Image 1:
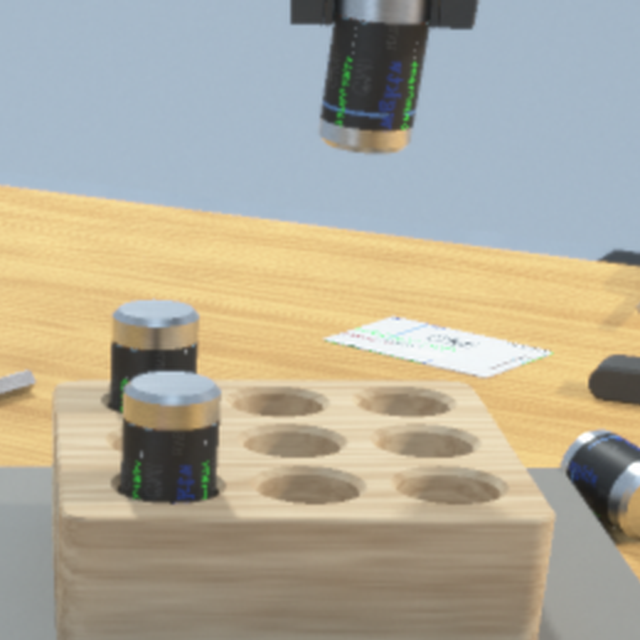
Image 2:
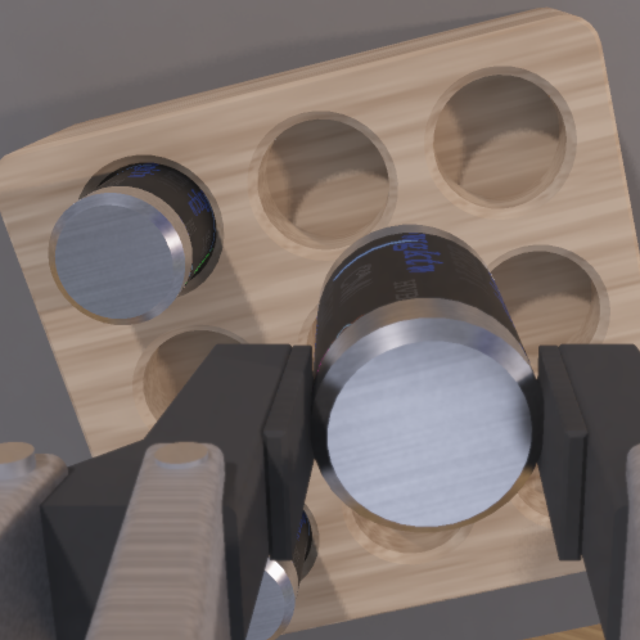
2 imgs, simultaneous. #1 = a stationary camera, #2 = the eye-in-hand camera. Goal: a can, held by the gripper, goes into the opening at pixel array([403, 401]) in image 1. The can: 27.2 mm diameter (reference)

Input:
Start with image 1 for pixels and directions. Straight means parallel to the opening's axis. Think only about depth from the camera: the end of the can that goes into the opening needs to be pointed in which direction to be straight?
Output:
Toward the camera

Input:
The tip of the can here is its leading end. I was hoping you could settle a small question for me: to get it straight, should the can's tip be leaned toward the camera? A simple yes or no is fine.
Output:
Yes

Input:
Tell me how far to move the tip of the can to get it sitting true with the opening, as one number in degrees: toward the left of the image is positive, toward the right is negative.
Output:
-3.9°

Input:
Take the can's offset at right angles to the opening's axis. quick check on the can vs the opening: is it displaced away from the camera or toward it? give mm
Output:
toward the camera, 11.3 mm

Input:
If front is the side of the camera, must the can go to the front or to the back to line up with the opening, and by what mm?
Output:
To the back, 11.3 mm.

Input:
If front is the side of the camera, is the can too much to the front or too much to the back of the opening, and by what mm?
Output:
Too much to the front, 11.3 mm.

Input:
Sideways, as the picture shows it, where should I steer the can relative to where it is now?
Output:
Further right

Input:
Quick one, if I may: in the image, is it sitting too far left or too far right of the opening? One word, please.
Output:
left
